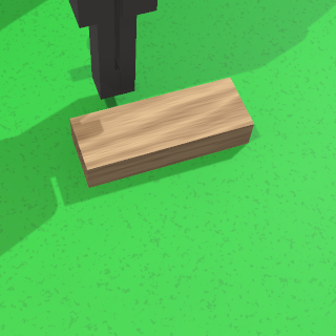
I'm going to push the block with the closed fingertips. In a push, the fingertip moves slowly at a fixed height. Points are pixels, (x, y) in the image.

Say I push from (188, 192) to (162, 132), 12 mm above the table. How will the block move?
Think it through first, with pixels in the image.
In the image, it goes mostly up.
The center of mass is at (161, 131).
The push's line passes through the center of mass.
Pushing up, through the center of mass, slides it with almost no turn.
Answer: It slides along with almost no turn.
